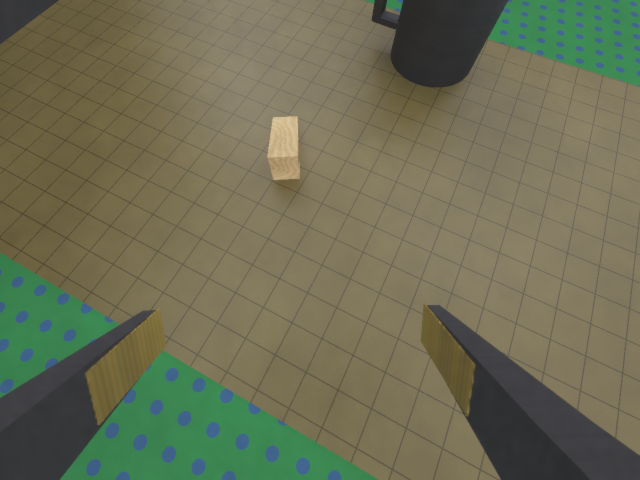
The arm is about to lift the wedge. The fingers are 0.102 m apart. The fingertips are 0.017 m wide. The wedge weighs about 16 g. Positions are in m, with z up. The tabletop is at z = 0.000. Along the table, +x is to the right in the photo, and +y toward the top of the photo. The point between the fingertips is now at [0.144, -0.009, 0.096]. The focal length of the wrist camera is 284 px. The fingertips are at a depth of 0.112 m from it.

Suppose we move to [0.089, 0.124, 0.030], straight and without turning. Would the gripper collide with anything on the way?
No

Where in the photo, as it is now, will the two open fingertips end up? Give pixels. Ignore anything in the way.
[169, 155] and [300, 153]

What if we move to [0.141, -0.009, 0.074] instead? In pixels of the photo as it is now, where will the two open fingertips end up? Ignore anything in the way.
[180, 331] and [398, 326]

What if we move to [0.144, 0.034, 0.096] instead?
[182, 226] and [409, 223]

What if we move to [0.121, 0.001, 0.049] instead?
[168, 314] and [350, 311]

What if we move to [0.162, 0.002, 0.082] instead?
[222, 304] and [446, 300]

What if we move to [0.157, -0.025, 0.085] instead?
[200, 372] and [449, 366]

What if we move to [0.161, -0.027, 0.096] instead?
[199, 379] and [474, 373]

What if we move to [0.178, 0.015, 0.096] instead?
[253, 268] and [493, 264]

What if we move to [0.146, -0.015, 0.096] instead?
[165, 343] and [428, 338]
